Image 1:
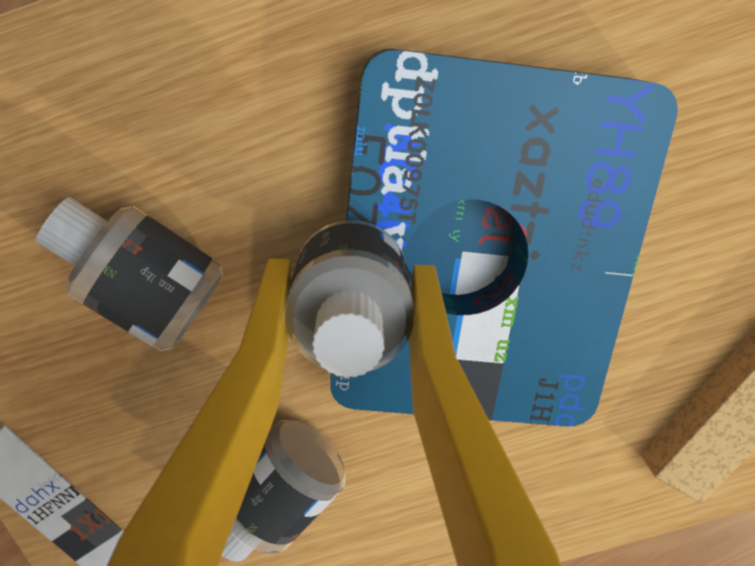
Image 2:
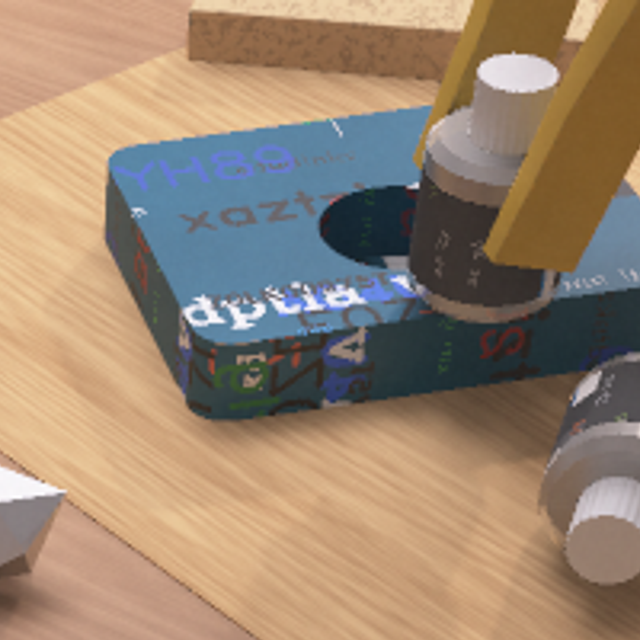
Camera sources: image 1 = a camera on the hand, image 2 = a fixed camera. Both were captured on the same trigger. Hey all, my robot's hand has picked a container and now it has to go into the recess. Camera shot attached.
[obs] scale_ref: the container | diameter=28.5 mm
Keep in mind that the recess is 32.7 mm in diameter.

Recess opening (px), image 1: [467, 259]
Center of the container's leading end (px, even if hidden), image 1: [351, 270]
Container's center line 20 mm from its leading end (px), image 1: [350, 300]
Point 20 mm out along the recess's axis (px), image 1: [481, 286]
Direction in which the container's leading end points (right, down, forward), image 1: [-0.02, -0.37, 0.93]
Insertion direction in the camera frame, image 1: [-0.04, -0.36, 0.93]
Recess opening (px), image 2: [401, 227]
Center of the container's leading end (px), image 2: [480, 287]
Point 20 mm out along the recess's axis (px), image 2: [413, 132]
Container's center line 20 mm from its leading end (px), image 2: [497, 191]
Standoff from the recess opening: 3 mm
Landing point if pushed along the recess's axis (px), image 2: [478, 302]
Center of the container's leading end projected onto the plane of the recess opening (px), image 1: [351, 266]
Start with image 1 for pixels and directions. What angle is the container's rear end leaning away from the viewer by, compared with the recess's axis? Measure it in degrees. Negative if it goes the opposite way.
0
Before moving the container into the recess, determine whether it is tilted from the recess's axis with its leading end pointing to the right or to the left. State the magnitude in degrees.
1° right
